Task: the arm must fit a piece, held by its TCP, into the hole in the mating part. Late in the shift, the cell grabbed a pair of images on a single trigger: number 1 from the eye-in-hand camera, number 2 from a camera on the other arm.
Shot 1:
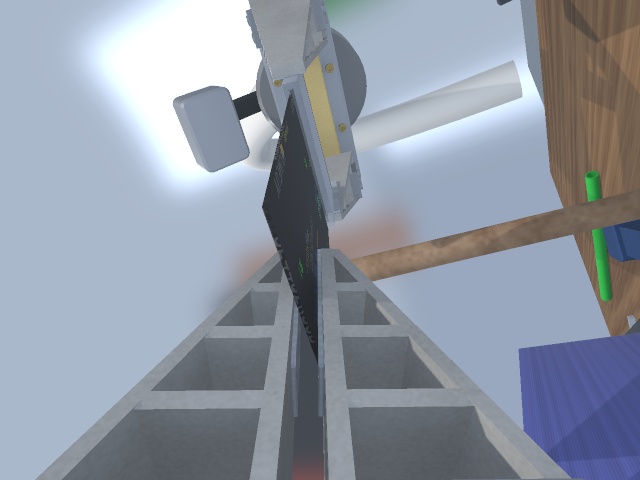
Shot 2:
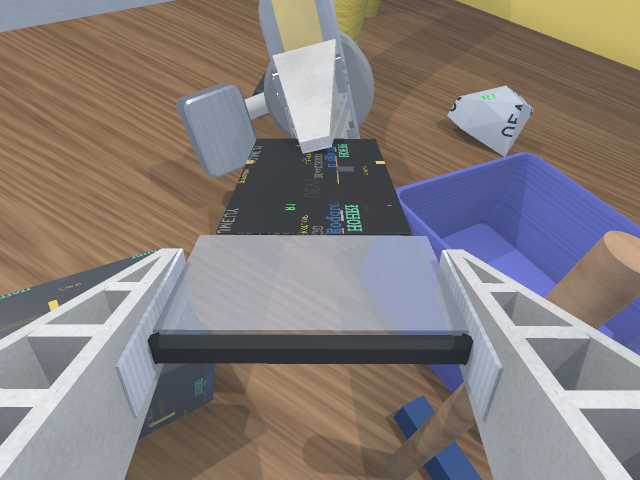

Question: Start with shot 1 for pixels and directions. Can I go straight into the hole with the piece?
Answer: Yes. It's lined up and straight, so guide it straight in.

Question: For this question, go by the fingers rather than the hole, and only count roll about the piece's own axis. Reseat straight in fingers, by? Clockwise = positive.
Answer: +14°

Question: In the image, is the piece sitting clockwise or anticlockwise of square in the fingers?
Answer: anticlockwise

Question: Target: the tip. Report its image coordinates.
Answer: (310, 167)

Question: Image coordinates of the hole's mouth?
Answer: (310, 161)

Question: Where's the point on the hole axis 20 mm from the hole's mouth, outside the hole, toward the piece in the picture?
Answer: (310, 182)

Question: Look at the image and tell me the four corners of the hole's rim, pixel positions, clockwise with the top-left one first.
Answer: (290, 93), (293, 92), (327, 219), (324, 220)

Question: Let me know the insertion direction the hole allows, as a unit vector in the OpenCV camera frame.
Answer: [-0.01, -0.51, 0.86]

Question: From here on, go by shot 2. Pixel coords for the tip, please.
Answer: (313, 234)

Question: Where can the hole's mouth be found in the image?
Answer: (313, 244)

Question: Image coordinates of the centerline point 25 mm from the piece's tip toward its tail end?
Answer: (314, 195)

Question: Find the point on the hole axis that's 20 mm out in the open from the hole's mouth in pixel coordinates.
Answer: (314, 210)

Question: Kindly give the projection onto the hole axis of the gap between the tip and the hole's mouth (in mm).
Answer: 5.6

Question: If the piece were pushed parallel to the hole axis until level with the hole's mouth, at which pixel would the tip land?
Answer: (313, 244)

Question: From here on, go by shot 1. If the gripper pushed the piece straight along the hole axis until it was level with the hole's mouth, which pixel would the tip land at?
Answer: (310, 162)
